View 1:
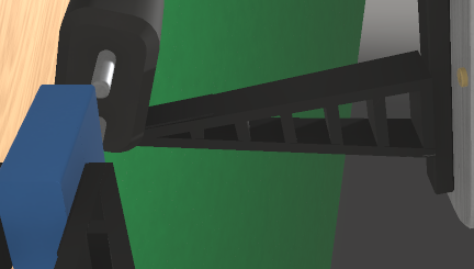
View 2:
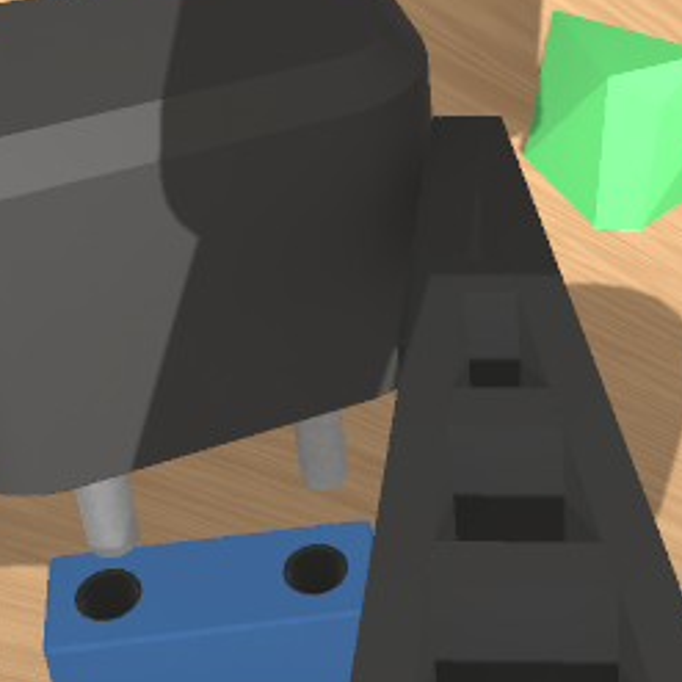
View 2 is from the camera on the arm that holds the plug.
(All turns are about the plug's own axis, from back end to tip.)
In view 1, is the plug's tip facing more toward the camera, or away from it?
Toward
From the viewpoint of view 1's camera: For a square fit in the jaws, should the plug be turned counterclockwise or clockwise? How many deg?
Counterclockwise, 25 deg
